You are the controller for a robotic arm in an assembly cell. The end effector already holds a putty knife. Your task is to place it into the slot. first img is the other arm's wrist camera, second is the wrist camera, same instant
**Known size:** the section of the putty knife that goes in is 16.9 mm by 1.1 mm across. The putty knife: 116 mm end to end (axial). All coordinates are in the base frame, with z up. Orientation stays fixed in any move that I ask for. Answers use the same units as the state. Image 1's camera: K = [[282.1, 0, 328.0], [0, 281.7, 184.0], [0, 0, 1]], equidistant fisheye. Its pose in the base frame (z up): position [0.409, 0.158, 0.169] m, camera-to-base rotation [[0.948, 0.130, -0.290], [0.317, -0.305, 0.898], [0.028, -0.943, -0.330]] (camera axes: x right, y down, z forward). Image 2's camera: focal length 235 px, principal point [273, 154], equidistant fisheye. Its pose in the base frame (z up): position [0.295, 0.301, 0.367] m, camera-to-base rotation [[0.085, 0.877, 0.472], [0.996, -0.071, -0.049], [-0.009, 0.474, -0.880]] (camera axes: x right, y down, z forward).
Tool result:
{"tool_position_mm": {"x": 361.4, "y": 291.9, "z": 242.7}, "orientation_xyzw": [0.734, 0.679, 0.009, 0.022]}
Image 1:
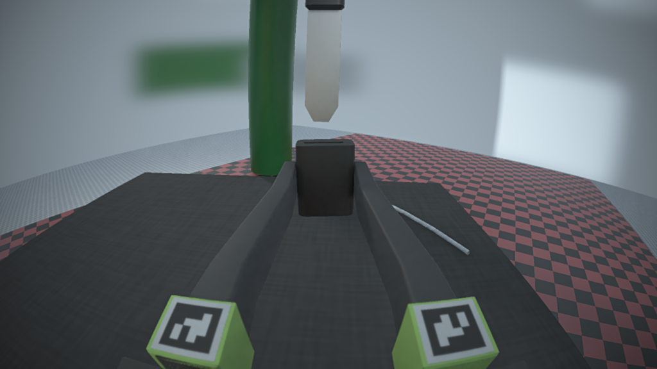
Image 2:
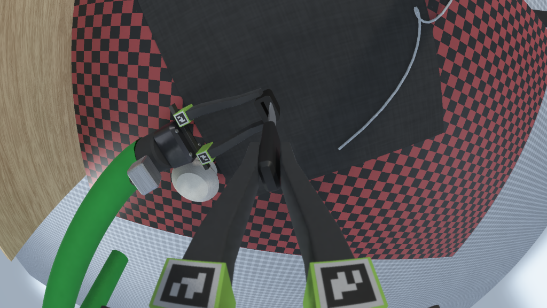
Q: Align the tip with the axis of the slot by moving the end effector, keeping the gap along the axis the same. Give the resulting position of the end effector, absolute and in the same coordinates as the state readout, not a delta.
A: {"x": 365.6, "y": 284.1, "z": 242.8}
